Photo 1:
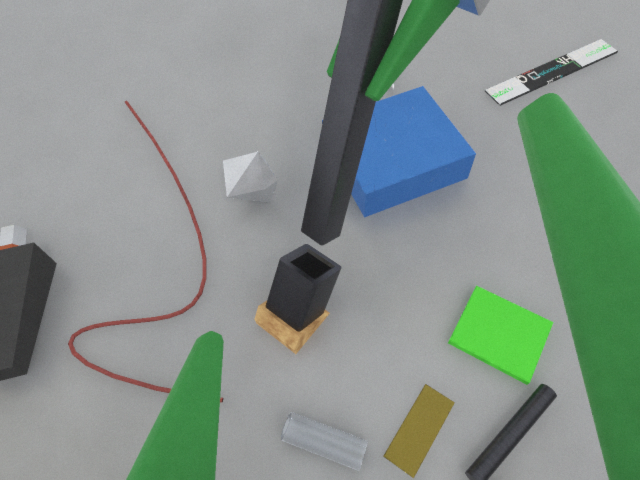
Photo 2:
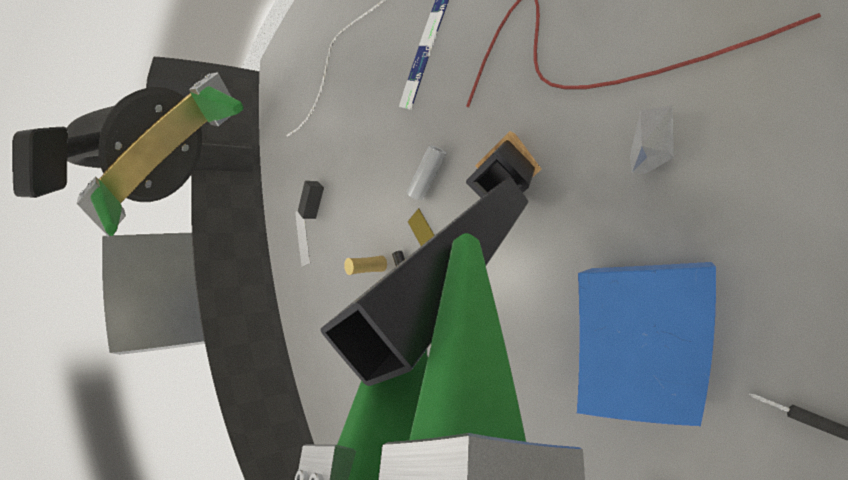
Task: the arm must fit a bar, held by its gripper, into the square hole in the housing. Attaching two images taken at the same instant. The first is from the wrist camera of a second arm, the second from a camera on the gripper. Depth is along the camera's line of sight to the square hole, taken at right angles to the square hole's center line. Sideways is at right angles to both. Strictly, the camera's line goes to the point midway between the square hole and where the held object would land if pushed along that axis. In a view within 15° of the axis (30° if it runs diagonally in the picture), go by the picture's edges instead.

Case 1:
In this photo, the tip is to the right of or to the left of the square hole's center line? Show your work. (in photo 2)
Tip at (507, 198), square hole at (497, 183)
Gap along the axis ≈ 13.8 mm
Pushed straight in, it lands at (511, 188)
Its miss has a component of 15.4 px to the right
Scale that way ≈ 2.0 px/mm
Offset = 15.4 / 2.0 = 7.7 mm
Final answer: Right
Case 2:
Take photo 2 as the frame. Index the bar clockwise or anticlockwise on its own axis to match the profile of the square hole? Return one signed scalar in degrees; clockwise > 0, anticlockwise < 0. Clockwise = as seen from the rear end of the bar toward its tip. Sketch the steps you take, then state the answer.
Across its tip, its midline runs from (497, 185) to (516, 211)
Matched to the square hole, that would run from (496, 186) to (518, 210)
So it's rolled about 5° clockwise
Final answer: -5
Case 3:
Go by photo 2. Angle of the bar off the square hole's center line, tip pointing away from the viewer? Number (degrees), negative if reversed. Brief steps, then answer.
If it were straight, the bar would be seen about 23° from end-on
It's seen about 19° from end-on
Its rear end leans 23 - 19 = 4° toward the viewer, so its tip points away from the viewer
Final answer: 4
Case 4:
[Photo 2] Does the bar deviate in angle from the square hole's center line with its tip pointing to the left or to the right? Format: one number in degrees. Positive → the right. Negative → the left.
6
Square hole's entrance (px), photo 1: (311, 263)
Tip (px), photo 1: (320, 233)
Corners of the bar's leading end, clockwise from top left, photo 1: (299, 230), (319, 220), (341, 235), (321, 246)
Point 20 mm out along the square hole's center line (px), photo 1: (322, 231)
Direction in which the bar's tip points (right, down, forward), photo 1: [-0.18, 0.78, 0.60]
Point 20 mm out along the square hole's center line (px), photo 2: (488, 197)
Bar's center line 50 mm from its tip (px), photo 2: (473, 234)
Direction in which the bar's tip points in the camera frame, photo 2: [0.43, -0.37, 0.82]
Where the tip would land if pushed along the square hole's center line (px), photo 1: (313, 254)
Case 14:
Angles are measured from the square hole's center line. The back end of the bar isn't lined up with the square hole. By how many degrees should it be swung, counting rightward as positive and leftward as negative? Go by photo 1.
+5°
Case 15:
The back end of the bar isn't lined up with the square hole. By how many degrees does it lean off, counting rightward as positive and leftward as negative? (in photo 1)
-5°
